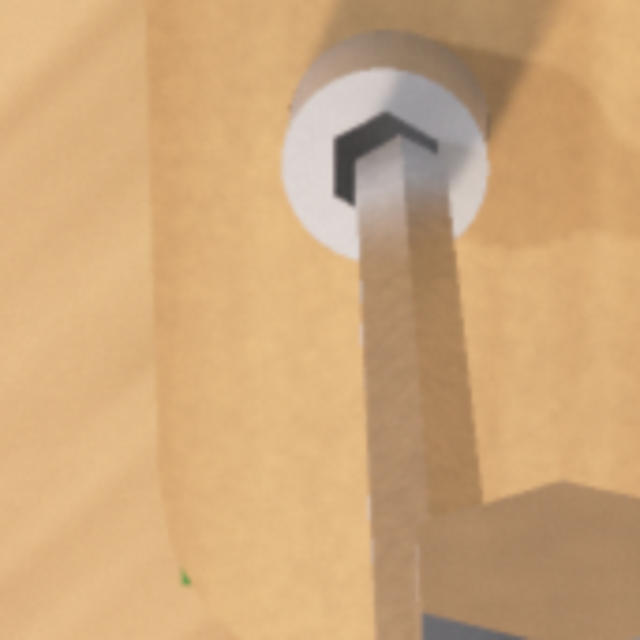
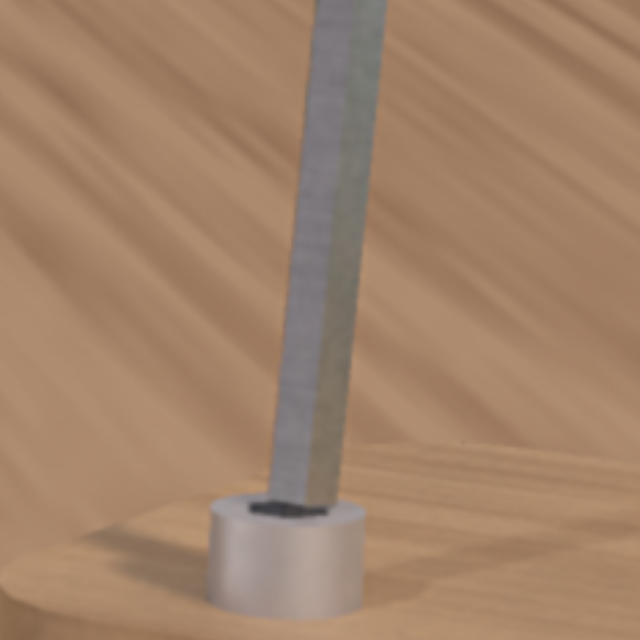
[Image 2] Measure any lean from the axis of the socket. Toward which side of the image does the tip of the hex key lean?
Left
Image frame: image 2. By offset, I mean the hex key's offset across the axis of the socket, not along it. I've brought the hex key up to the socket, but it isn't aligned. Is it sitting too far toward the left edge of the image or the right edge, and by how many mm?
The right edge, 1 mm
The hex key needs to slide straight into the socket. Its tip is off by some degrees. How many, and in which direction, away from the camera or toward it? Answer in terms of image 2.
2 degrees, toward the camera.
